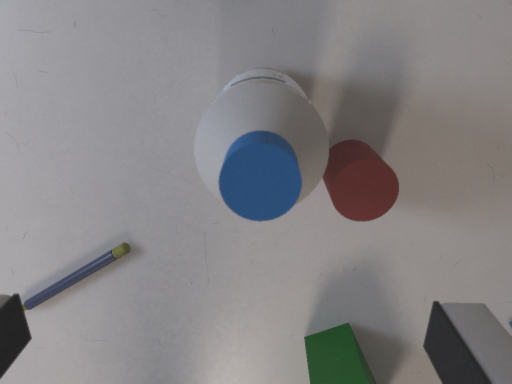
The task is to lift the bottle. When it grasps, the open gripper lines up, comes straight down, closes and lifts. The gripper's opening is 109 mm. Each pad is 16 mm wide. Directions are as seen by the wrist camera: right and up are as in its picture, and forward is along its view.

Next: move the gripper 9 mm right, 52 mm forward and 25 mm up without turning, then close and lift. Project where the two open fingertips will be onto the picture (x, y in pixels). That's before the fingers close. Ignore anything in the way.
(126, 212) and (391, 216)

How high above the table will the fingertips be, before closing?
100 mm

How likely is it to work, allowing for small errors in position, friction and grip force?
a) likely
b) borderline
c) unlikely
c

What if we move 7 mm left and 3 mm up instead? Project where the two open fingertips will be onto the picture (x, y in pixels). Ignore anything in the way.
(1, 306) and (401, 314)

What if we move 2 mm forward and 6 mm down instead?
(31, 333) and (423, 341)

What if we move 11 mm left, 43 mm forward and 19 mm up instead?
(64, 230) and (346, 235)

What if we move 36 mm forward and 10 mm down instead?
(85, 310) and (382, 316)

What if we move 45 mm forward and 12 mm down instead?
(95, 309) and (373, 314)
